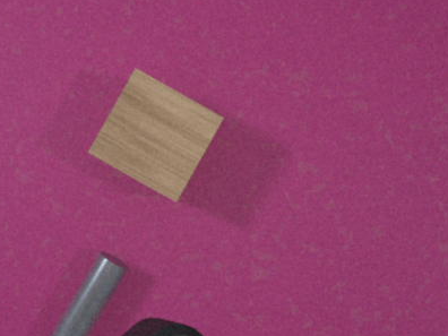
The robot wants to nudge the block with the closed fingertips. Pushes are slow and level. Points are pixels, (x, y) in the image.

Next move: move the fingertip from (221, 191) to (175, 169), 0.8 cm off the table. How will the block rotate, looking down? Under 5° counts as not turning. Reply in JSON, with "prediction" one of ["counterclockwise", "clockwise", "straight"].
{"prediction": "clockwise"}
